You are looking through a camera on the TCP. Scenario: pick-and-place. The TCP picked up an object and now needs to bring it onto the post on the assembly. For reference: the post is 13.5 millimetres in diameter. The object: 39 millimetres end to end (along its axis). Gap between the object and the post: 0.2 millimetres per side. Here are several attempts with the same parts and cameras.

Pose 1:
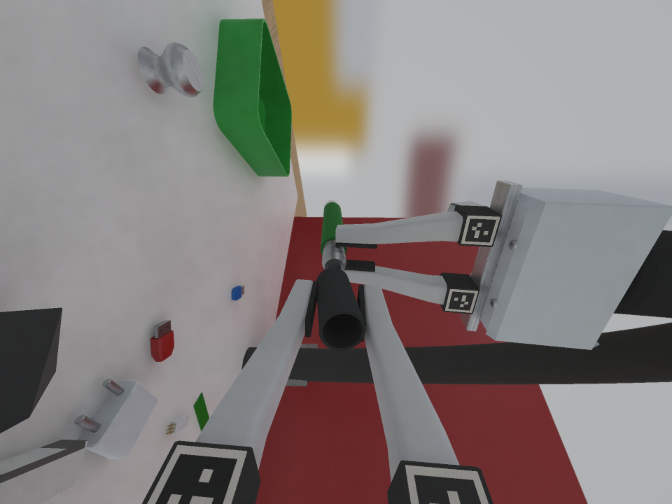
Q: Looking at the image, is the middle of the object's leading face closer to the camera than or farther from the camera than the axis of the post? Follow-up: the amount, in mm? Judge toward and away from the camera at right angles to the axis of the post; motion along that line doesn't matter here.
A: 3 mm farther
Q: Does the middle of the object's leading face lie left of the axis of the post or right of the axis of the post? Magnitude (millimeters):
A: 1 mm left
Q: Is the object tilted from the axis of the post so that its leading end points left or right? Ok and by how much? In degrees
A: 5° left
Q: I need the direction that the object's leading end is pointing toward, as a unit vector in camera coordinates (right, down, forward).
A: [-0.10, -0.31, 0.94]

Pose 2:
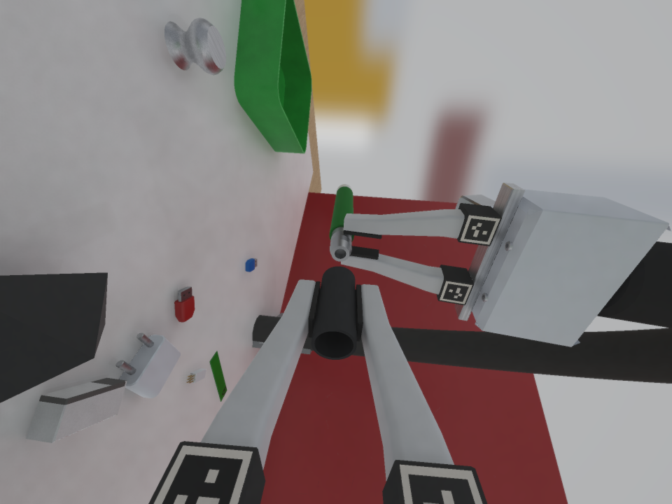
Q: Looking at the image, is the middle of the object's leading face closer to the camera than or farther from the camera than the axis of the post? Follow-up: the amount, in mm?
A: 0 mm
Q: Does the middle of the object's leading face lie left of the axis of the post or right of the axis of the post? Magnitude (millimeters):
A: 0 mm
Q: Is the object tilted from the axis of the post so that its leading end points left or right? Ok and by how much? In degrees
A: 0°
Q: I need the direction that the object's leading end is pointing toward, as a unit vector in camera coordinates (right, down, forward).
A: [0.05, -0.50, 0.86]

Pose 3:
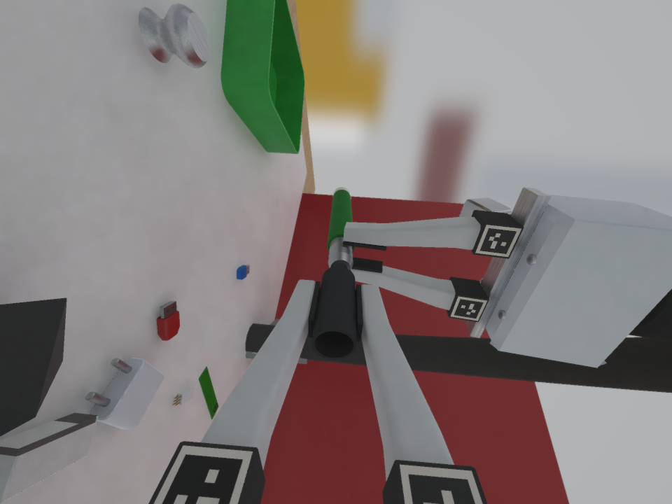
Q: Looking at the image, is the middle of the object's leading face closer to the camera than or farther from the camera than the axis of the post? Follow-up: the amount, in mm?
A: 2 mm farther
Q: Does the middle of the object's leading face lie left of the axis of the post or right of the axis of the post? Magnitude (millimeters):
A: 1 mm left
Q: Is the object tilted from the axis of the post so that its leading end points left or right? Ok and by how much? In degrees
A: 2° right
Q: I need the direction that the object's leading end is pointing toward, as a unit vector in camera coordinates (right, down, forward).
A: [0.05, -0.50, 0.86]

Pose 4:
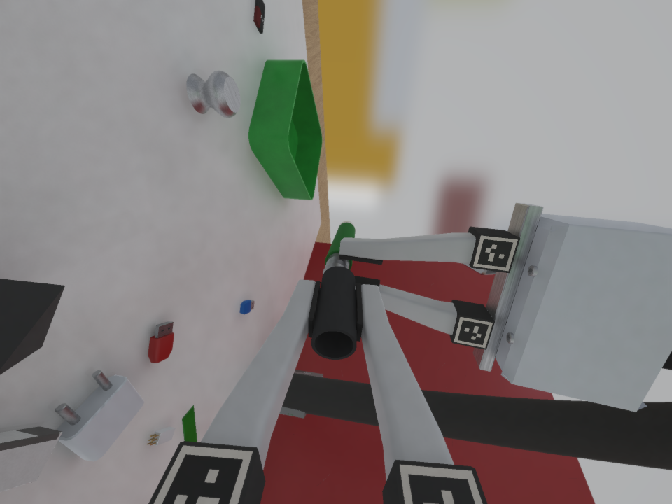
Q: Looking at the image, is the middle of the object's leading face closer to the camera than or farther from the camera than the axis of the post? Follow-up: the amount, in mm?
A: 2 mm closer
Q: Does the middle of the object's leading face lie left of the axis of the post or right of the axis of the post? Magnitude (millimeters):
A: 2 mm right
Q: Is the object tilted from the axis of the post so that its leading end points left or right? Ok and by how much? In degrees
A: 5° left
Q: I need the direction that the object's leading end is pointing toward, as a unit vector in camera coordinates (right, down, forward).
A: [0.05, -0.50, 0.86]

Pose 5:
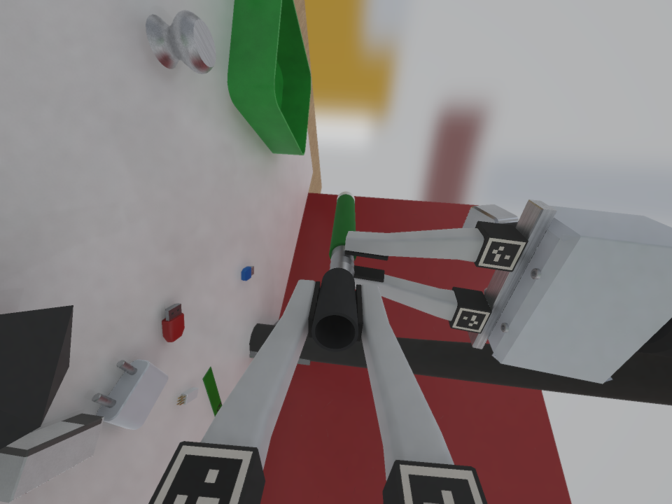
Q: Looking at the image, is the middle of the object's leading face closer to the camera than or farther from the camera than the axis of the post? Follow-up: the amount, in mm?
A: 1 mm closer
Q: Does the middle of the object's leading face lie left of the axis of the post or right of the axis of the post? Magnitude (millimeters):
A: 1 mm left
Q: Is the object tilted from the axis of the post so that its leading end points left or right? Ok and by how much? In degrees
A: 0°
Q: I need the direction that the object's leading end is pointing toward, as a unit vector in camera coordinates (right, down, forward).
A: [0.04, -0.32, 0.95]

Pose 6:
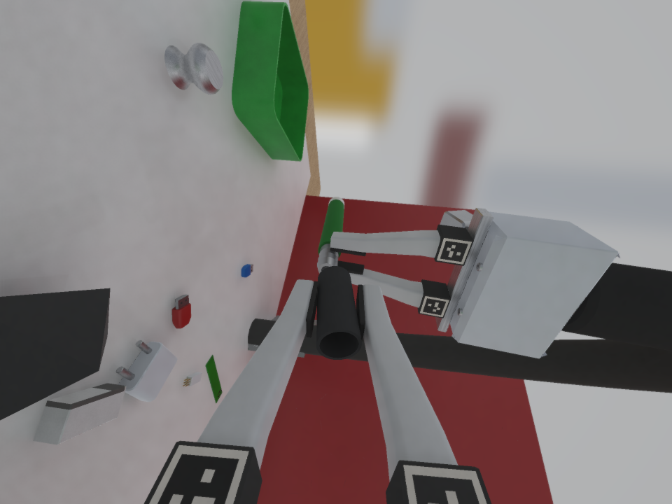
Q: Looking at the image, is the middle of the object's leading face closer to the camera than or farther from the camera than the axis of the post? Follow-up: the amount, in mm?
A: 16 mm closer
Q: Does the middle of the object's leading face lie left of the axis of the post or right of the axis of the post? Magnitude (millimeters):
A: 5 mm right
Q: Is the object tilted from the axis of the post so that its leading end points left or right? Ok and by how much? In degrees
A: 6° left
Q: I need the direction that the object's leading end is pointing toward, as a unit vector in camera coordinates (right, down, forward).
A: [-0.05, -0.51, 0.86]

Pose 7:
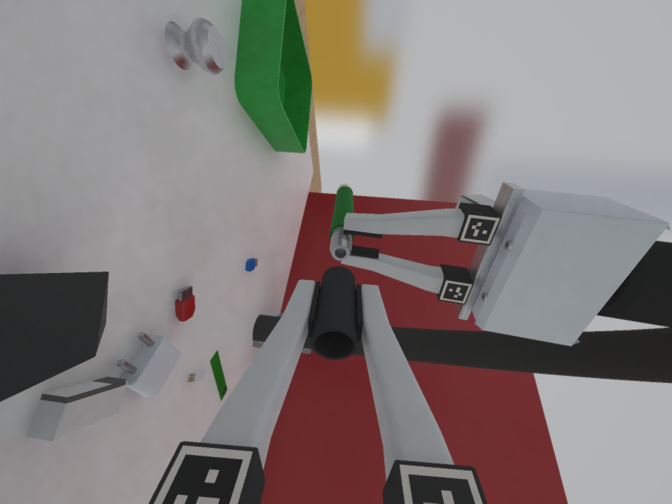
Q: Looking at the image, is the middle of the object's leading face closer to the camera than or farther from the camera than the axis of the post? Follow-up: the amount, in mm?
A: 0 mm
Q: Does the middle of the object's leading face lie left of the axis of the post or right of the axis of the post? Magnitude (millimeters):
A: 0 mm
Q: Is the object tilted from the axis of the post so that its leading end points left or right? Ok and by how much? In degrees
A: 0°
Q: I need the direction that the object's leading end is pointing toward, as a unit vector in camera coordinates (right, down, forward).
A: [0.05, -0.50, 0.86]

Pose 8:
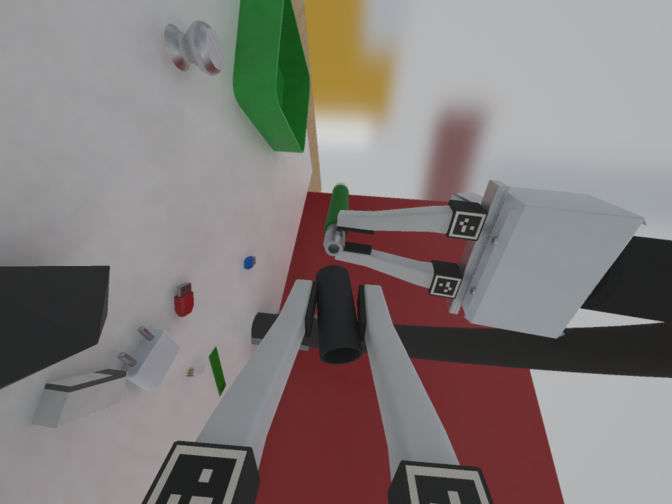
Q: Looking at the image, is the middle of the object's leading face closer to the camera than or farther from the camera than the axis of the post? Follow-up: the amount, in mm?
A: 3 mm closer
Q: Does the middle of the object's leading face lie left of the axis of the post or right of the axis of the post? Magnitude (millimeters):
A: 1 mm right
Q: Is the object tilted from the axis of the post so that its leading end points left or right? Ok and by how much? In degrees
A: 10° left
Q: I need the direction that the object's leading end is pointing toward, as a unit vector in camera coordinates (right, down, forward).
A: [-0.10, -0.70, 0.71]
